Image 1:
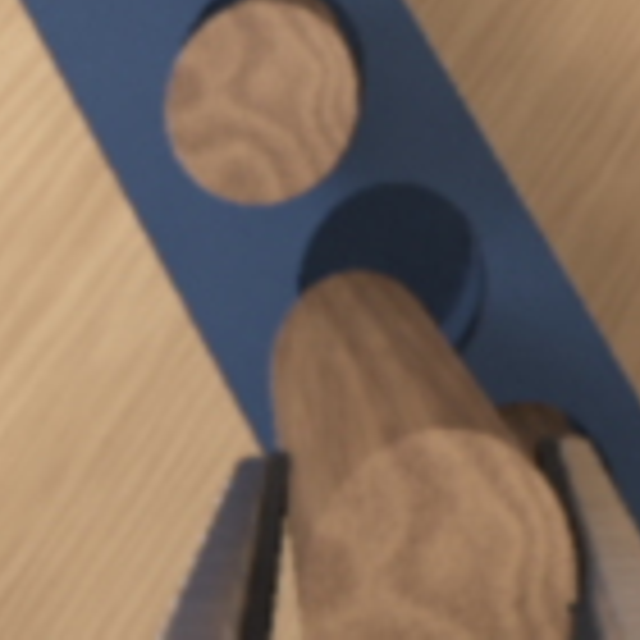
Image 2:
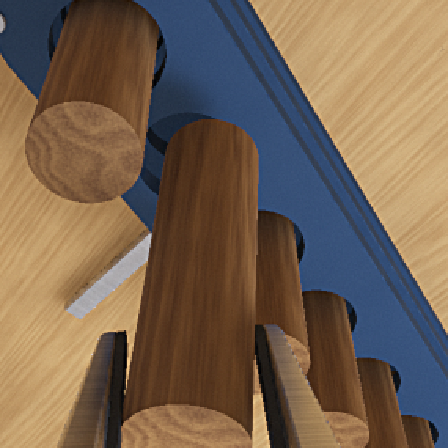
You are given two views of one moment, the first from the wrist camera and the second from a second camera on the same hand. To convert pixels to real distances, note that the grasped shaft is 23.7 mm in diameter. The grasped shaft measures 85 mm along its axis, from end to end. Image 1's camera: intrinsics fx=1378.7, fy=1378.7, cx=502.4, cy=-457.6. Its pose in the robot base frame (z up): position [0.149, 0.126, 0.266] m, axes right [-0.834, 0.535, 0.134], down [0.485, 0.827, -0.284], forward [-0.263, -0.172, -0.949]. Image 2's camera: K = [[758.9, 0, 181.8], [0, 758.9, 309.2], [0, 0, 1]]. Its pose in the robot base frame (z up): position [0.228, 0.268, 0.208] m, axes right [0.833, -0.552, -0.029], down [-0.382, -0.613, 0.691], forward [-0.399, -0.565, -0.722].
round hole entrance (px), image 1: [392, 285]
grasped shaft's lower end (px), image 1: [353, 364]
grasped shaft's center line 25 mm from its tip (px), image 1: [370, 409]
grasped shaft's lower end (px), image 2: [211, 159]
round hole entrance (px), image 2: [189, 160]
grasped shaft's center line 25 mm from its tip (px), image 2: [205, 223]
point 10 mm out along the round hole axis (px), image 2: [188, 181]
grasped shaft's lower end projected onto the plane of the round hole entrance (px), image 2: [211, 135]
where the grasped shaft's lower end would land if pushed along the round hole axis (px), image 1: [350, 343]
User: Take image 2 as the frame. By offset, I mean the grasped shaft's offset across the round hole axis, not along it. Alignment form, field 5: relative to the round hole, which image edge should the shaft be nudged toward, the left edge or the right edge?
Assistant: Left edge
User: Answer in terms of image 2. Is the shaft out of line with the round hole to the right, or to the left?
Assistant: right
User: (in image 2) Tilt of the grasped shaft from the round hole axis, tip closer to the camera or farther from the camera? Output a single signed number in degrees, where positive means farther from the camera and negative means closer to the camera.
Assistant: -3
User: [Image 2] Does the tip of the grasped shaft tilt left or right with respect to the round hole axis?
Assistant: right
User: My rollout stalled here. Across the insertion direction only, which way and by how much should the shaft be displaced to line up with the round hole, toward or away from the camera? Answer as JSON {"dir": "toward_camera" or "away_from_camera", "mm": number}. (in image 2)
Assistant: {"dir": "away_from_camera", "mm": 7.7}
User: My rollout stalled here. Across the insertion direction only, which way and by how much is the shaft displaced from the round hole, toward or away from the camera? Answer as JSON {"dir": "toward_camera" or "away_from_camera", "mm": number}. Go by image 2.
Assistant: {"dir": "toward_camera", "mm": 7.7}
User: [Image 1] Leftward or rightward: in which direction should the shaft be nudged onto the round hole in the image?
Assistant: Rightward
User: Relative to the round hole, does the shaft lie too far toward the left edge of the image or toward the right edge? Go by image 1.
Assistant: It lies too far toward the left edge.
